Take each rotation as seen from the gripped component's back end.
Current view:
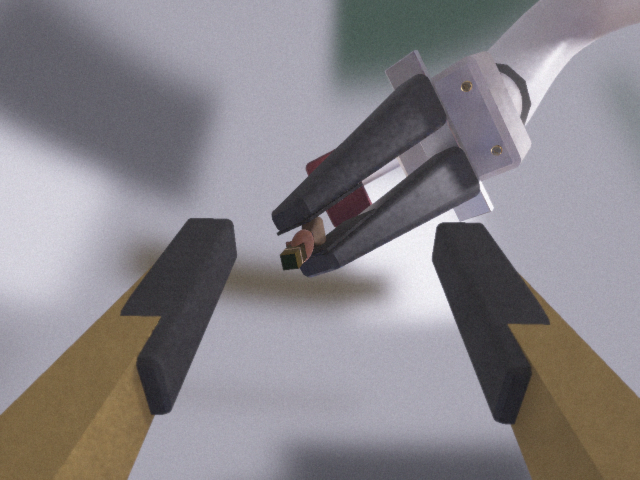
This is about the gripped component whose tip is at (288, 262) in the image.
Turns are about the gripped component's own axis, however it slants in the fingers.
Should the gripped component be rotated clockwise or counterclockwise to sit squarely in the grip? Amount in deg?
Clockwise, 18.8°
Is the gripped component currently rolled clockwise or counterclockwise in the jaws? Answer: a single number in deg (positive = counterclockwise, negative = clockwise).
+18.8
